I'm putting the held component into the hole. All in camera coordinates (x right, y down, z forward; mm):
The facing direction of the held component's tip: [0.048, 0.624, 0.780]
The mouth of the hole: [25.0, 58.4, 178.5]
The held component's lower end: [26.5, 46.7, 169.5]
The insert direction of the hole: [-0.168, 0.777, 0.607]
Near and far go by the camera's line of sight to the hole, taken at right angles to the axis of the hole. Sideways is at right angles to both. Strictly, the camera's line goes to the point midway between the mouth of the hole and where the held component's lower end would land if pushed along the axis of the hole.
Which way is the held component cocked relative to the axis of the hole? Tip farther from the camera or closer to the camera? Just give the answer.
Farther

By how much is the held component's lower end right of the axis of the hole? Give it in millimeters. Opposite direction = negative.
-1.0

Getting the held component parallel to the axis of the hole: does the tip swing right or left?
Left
